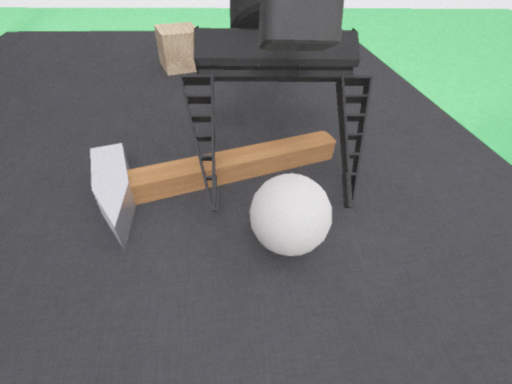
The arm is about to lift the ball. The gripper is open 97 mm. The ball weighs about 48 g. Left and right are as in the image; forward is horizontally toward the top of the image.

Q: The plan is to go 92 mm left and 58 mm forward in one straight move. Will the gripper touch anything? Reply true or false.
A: true
